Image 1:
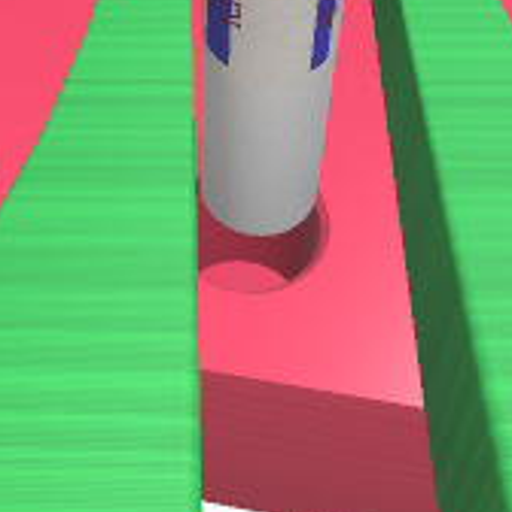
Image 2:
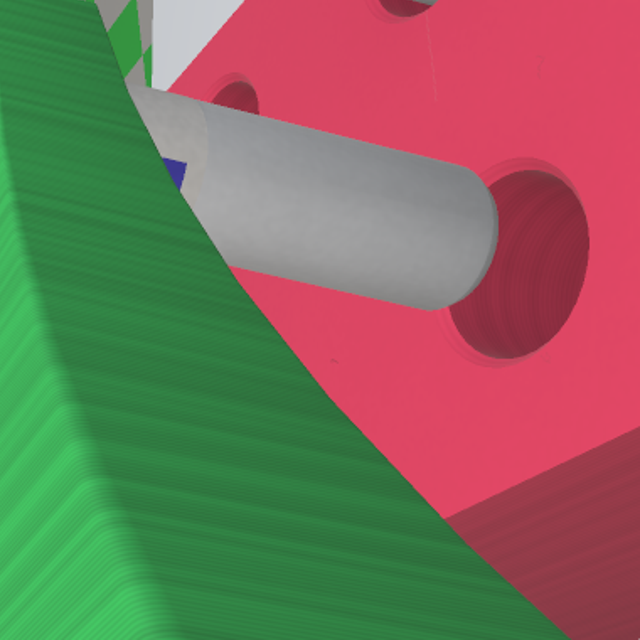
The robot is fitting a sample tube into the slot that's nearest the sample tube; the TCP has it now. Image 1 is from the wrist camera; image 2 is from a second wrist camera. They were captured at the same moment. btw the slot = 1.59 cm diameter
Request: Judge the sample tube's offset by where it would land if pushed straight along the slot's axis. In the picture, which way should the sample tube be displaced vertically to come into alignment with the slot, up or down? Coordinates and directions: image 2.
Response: Down
